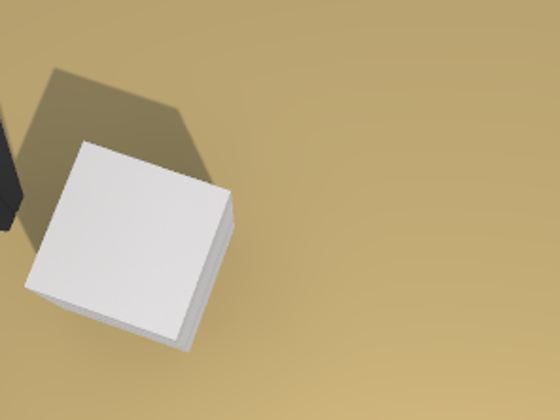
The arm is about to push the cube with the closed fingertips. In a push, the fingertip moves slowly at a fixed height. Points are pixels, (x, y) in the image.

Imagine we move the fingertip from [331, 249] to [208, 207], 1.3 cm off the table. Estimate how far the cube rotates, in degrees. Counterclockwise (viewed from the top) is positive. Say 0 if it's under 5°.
16
